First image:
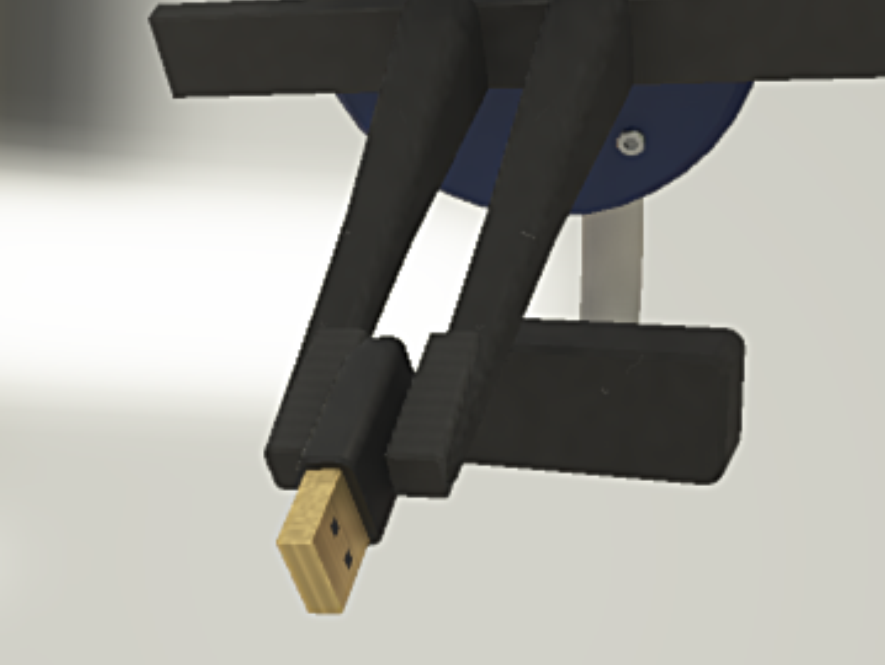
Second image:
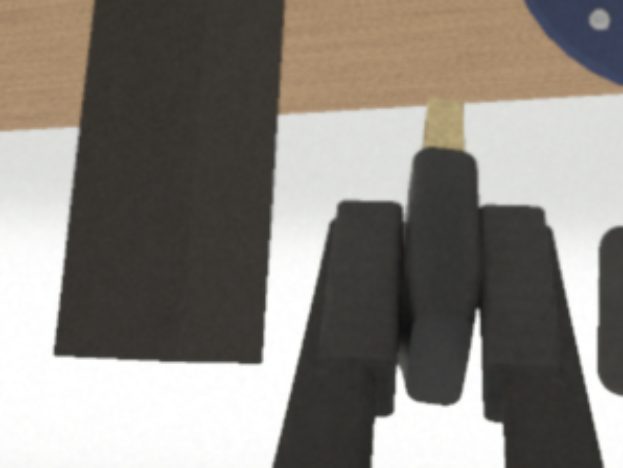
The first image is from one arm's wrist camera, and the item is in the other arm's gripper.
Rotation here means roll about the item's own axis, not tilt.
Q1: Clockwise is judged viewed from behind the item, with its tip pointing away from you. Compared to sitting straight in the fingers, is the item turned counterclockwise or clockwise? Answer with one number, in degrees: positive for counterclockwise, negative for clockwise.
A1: -6

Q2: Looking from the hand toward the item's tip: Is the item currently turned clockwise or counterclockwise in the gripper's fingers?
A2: Clockwise
